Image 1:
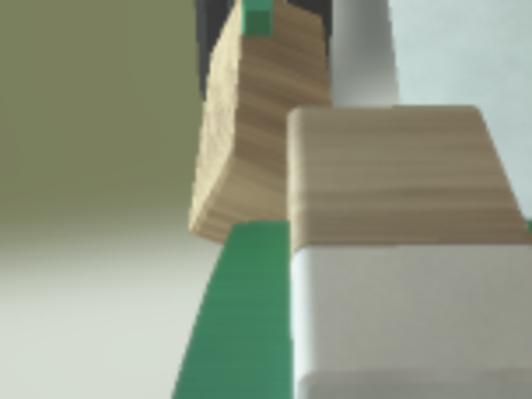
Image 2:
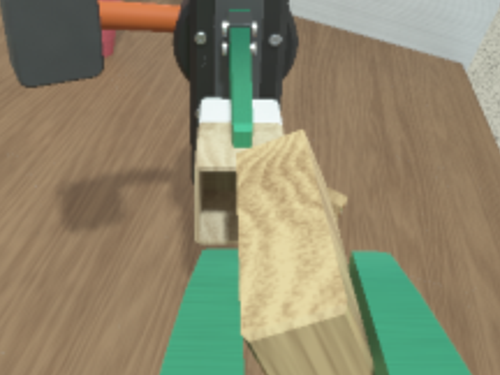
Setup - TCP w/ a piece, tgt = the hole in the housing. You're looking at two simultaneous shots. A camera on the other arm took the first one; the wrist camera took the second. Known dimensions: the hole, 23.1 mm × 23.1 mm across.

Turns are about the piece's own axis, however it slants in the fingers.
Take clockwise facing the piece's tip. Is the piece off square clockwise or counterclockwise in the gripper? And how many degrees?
clockwise, 24°

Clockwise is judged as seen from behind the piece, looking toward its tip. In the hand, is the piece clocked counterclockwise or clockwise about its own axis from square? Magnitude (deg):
counterclockwise, 24°
